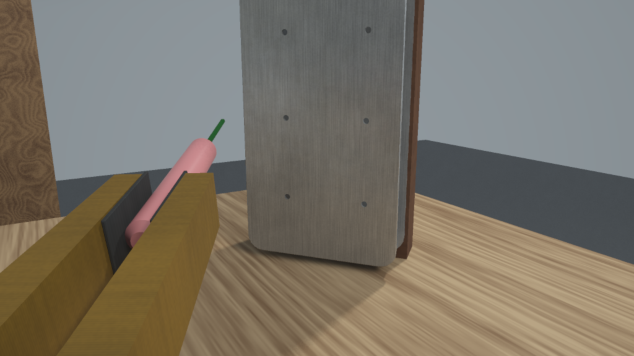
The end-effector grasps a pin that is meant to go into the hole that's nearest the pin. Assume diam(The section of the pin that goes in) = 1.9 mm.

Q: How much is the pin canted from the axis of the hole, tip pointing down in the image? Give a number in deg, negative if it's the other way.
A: -14
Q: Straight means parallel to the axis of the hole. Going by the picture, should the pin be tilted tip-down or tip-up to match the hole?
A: tip-down
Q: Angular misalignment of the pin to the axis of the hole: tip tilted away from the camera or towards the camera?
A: Away
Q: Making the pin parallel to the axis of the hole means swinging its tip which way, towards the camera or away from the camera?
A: Towards
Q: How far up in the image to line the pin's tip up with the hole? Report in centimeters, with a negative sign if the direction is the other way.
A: -0.60
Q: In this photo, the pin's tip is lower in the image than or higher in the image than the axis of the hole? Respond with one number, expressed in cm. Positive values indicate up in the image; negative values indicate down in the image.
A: 0.60
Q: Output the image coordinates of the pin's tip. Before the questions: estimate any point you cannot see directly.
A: [223, 119]
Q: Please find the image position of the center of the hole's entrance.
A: [285, 117]
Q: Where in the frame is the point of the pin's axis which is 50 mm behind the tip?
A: [194, 163]
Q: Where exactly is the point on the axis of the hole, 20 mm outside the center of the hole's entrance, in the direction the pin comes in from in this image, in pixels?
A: [270, 122]
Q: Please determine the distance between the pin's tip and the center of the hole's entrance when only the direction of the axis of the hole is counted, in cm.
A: 6.20 cm
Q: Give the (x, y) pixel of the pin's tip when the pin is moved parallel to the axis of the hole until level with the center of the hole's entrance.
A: [283, 106]
